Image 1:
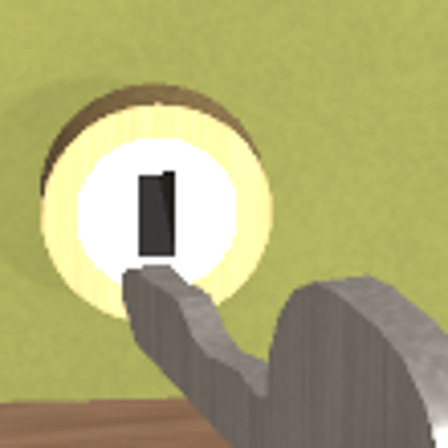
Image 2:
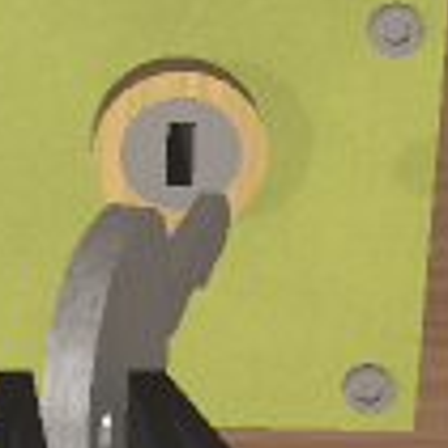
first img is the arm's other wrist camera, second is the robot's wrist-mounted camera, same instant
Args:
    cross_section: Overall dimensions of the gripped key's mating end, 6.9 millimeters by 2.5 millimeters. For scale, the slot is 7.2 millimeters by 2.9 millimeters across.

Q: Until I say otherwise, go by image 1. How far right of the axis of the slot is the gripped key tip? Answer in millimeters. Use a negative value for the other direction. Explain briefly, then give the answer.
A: Tip at [138, 283], slot at [157, 215]
Gap along the axis ≈ 17.7 mm
Pushed straight in, it lands at [126, 207]
Its miss has a component of 29.2 px left
Scale that way ≈ 12.5 px/mm
Offset = 29.2 / 12.5 = 2.3 mm
Final answer: -2.3

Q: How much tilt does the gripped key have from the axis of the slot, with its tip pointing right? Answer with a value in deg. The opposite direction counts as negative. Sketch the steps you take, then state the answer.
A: Tip at [138, 283]
30 mm back along its center line: [289, 437]
If it were straight, that would be at [163, 445]
The difference has a component of 126.0 px right
At about 15.75 px/mm, that's 126.0 / 15.75 = 8.0 mm
Its tail end leans asin(8.0 / 30) = 15° that way, so its tip points left
Final answer: -15

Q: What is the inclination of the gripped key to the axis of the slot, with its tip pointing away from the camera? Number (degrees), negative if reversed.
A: -3

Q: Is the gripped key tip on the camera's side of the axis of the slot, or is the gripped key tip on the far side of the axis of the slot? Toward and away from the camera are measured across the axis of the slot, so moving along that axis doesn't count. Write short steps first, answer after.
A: Image 1: tip at [138, 283], slot at [157, 215]
Image 2: tip at [217, 216], slot at [180, 154]
Let g be the gap along the axis, d the offset away from image 1's camera, and s the offset to the right in image 1
s ≈ -2.3 mm
In image 1 it looks 4.7 mm out along the axis: 0.32 g + 0.95 d + 0.02 s = 4.7
In image 2 it looks 6.8 mm out along the axis: 0.31 g - 0.95 d - 0.08 s = 6.8
Solving: g = 18.0 mm, d = -1.1 mm
Final answer: camera's side
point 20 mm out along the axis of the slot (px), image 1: [173, 301]
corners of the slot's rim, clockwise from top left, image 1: [138, 172], [175, 171], [175, 257], [139, 258]
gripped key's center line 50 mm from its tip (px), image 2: [90, 420]
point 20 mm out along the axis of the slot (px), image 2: [193, 216]
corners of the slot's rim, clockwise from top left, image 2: [167, 121], [195, 122], [192, 186], [165, 185]
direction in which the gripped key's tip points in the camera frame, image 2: [0.34, -0.27, 0.90]
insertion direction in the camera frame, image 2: [0.07, -0.29, 0.95]
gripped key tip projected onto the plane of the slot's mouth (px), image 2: [203, 160]
